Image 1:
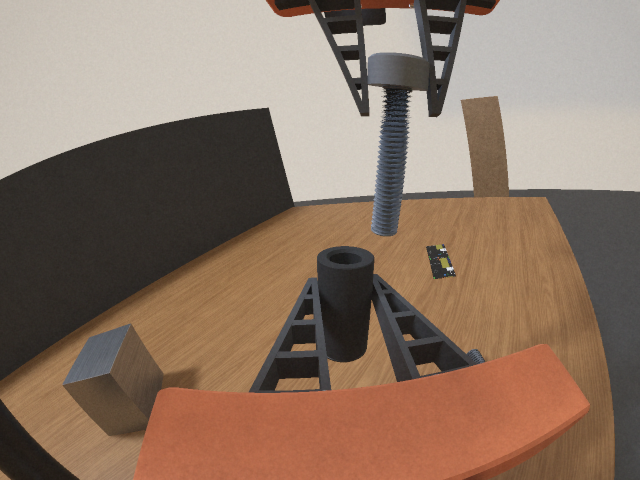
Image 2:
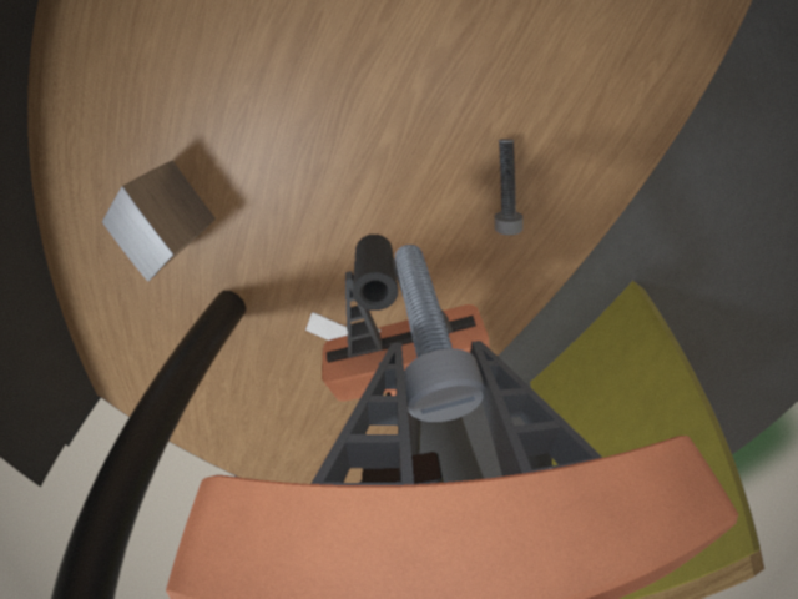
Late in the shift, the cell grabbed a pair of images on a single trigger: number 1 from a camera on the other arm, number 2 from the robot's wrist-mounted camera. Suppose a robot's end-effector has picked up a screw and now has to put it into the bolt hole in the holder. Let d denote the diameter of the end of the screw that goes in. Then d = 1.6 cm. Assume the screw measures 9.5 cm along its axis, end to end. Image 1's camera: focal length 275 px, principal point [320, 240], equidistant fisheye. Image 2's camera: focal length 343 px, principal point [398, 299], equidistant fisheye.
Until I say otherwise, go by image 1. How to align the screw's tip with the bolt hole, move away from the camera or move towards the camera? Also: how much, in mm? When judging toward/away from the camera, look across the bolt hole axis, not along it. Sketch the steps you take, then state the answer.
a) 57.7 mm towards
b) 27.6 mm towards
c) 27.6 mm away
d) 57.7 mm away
Image 1: tip at [383, 230], bolt hole at [345, 256]
Image 2: tip at [408, 255], bolt hole at [375, 292]
Let g be the gap along the axis, d the offset away from image 1's camera, and s the offset to the right in image 1
s ≈ 19.8 mm
In image 1 it looks 15.0 mm out along the axis: 0.92 g + 0.39 d - 0.03 s = 15.0
In image 2 it looks -20.5 mm out along the axis: 0.55 g - 0.84 d - 0.01 s = -20.5
Solving: g = 5.2 mm, d = 27.6 mm
Answer: b

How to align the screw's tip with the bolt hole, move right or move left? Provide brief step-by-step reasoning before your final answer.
Tip at [383, 230], bolt hole at [345, 256]
Gap along the axis ≈ 5.2 mm
Pushed straight in, it lands at [383, 239]
Its miss has a component of 36.5 px right
Scale that way ≈ 1.85 px/mm
Offset = 36.5 / 1.85 = 19.7 mm
Answer: Left

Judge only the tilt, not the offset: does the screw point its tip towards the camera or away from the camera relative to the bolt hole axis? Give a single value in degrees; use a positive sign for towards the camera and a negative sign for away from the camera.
-9

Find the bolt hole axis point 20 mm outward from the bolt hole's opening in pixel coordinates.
[346, 216]

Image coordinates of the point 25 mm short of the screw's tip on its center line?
[388, 189]

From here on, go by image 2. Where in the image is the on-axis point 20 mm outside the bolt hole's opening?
[376, 311]

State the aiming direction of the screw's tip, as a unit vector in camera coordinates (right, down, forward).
[-0.14, -0.68, 0.72]

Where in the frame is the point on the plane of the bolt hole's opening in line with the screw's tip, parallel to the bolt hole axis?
[407, 250]

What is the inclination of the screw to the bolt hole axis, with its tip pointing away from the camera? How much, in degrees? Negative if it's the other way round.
-9

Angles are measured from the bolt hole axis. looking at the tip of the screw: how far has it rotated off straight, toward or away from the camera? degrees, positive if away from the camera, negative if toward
-9°
